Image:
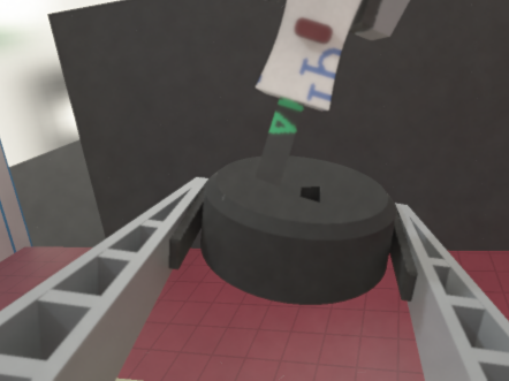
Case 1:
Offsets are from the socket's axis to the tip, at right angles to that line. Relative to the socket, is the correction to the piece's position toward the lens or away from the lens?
Away from the lens

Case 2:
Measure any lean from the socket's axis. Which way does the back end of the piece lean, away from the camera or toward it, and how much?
Away from the camera, 11 degrees.

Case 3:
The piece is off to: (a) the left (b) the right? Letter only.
a

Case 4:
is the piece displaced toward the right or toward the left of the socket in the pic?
toward the left

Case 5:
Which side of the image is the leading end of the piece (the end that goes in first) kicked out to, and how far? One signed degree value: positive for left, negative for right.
10°

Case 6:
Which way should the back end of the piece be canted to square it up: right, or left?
It should be canted left.
